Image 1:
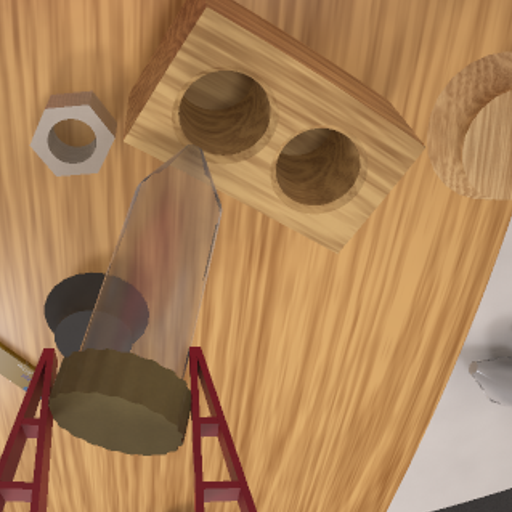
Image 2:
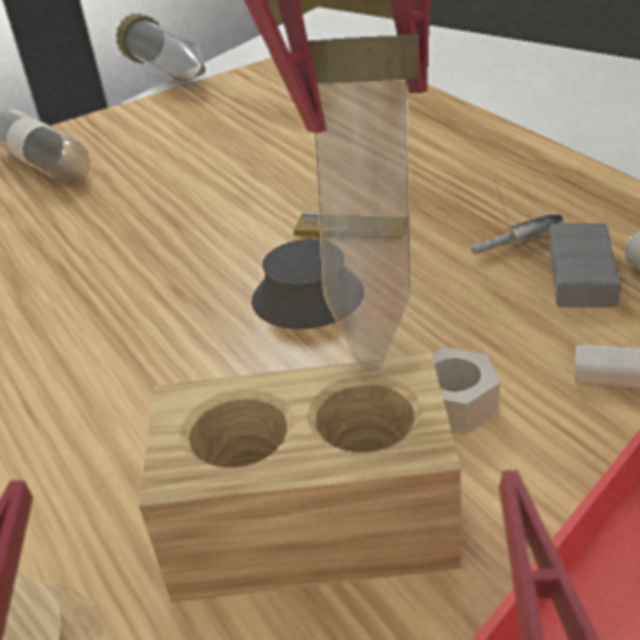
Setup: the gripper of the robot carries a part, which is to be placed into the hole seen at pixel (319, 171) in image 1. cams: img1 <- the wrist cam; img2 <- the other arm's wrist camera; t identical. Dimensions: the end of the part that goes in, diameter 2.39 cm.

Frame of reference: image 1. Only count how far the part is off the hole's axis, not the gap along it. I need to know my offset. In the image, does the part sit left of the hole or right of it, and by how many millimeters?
Left of it, 34.8 mm
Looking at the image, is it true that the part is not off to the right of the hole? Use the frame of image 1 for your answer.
Yes
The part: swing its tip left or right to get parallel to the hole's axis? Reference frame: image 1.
Left
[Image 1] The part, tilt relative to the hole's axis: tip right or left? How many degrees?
17° right
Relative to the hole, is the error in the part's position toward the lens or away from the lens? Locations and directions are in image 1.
Toward the lens
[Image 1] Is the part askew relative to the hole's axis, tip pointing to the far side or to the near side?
Near side
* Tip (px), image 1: (192, 152)
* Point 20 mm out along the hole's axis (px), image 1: (334, 204)
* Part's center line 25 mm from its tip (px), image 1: (175, 214)
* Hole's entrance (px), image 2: (237, 426)
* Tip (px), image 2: (370, 368)
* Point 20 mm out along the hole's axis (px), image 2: (225, 369)
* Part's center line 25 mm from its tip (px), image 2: (366, 280)
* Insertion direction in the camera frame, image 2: [0.09, 0.77, 0.63]
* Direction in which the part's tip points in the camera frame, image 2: [0.05, 0.95, 0.32]
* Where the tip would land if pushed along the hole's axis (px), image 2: (371, 380)
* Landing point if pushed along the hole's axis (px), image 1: (192, 145)
